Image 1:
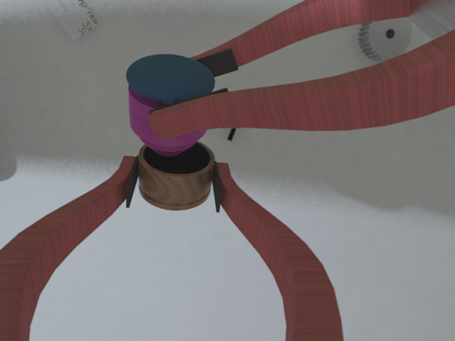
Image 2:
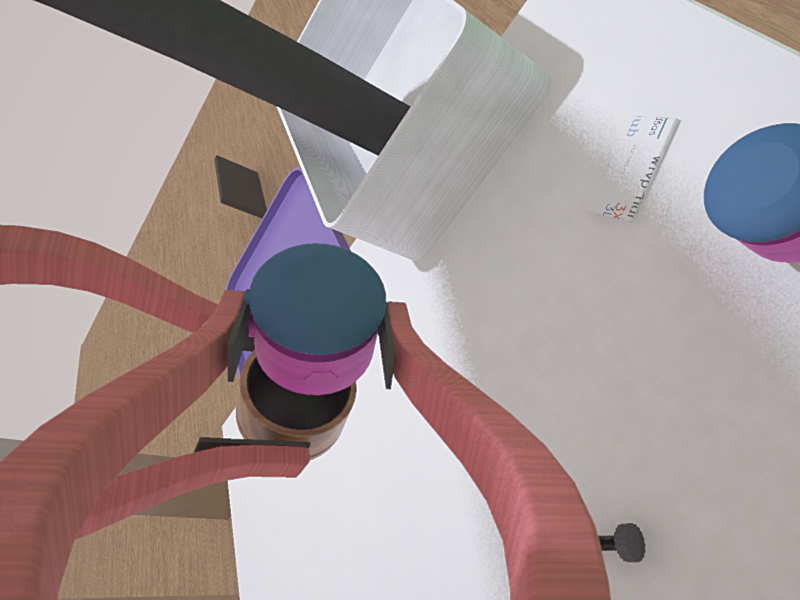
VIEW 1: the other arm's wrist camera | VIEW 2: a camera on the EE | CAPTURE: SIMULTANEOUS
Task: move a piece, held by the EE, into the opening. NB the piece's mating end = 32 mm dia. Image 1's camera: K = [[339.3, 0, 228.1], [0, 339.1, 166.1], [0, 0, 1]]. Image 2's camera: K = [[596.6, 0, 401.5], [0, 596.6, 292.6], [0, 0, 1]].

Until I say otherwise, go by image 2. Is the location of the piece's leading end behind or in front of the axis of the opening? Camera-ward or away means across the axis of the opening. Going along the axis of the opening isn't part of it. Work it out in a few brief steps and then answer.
Image 2: tip at [313, 367], opening at [299, 382]
Image 1: tip at [168, 147], opening at [177, 154]
Let g be the gap along the axis, d the offset away from image 2's camera, and s the offset to the right in image 2
s ≈ 3.2 mm
In image 2 it looks 6.2 mm out along the axis: 0.52 g + 0.86 d - 0.01 s = 6.2
In image 1 it looks 3.6 mm out along the axis: 0.85 g + 0.16 d + 0.51 s = 3.6
Solving: g = 1.1 mm, d = 6.6 mm
So: behind

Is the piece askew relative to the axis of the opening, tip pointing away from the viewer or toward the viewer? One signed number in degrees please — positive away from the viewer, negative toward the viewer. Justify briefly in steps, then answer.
If it were straight, the piece would be seen about 33° from end-on
It's seen about 31° from end-on
Its back end leans 33 - 31 = 2° toward the viewer, so its tip points away from the viewer
So: 2

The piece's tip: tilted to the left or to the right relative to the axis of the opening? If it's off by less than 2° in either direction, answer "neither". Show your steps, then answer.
Tip at [313, 367]
30 mm back along its center line: [317, 319]
If it were straight, that would be at [328, 318]
The difference has a component of 10.8 px to the left
At about 3.12 px/mm, that's 10.8 / 3.12 = 3.5 mm
Its back end leans asin(3.5 / 30) = 7° that way, so its tip points to the right
So: right

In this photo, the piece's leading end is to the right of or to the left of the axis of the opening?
right
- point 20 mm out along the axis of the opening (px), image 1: [179, 121]
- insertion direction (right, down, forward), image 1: [-0.14, 0.82, 0.55]
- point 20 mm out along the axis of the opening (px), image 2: [308, 351]
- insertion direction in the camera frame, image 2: [-0.27, 0.62, 0.74]
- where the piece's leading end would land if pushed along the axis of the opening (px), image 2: [313, 369]
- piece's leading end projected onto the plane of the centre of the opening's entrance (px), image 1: [168, 149]

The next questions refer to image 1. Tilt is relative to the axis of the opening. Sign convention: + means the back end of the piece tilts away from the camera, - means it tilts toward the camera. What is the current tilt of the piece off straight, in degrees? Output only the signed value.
-7

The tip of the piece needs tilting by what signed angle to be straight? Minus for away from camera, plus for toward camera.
+7°
